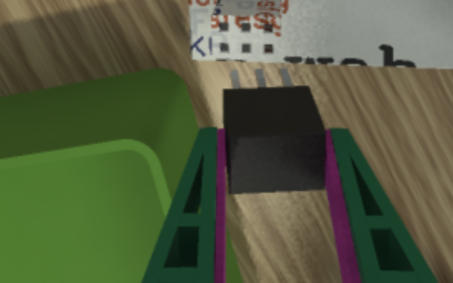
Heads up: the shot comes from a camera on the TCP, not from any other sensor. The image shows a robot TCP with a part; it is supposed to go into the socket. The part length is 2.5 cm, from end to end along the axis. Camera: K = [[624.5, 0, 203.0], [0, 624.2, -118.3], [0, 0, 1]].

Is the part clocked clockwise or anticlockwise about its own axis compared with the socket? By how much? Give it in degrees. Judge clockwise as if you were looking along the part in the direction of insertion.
Clockwise, 1°

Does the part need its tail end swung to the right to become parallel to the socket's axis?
No

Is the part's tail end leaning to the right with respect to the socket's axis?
Yes

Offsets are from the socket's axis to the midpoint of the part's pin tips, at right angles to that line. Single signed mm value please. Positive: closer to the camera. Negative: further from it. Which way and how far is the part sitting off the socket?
-3

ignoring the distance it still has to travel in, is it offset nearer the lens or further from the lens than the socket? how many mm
further from the lens, 3 mm

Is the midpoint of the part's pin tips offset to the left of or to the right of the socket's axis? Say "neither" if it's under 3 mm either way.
Right

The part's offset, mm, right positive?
4 mm

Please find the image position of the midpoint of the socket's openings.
[245, 38]

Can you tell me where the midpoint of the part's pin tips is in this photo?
[258, 83]

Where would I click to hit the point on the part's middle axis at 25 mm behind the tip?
[277, 163]

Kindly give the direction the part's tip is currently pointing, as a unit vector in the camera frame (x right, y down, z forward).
[-0.04, -0.22, 0.98]

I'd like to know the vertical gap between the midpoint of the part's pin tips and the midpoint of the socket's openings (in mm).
14 mm

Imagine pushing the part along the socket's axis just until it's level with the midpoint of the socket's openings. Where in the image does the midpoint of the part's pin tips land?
[262, 52]

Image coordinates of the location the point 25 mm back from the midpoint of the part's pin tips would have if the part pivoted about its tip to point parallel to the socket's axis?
[249, 157]
